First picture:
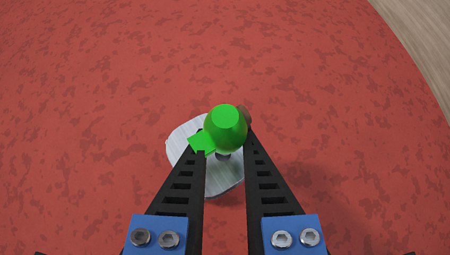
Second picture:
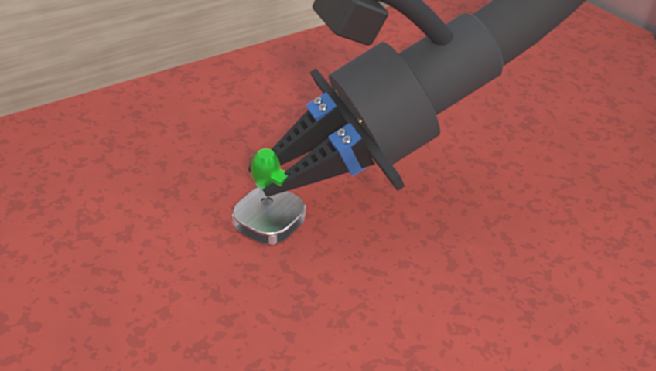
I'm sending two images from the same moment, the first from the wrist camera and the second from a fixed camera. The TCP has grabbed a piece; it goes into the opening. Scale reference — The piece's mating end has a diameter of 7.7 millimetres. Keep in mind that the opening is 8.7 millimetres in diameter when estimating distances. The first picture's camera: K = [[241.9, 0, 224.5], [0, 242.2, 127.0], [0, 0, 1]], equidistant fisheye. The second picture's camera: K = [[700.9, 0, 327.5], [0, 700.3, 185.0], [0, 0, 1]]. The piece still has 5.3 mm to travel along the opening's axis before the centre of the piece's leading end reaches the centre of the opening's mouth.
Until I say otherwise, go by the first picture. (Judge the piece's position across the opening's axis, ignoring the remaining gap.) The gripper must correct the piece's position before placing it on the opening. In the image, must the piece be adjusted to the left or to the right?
To the left

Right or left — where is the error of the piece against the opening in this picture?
Right

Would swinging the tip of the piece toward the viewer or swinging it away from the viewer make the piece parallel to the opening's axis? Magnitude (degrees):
0°

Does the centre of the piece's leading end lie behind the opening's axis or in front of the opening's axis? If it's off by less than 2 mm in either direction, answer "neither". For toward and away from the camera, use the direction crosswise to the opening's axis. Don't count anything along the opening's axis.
neither

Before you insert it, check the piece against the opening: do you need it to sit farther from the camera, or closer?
Closer

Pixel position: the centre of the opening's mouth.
(222, 153)

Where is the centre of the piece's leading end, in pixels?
(225, 148)

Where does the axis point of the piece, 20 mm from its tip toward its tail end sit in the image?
(225, 132)

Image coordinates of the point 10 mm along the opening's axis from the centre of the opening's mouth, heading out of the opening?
(223, 147)

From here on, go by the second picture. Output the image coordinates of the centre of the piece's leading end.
(265, 194)

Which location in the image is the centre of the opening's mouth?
(266, 200)

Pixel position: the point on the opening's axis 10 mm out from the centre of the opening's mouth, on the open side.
(266, 189)

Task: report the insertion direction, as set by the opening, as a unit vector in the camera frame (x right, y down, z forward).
[-0.06, 0.77, 0.64]

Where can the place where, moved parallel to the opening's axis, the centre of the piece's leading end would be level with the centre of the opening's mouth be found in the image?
(265, 200)

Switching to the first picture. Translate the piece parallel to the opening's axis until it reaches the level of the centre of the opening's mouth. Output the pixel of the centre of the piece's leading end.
(224, 152)
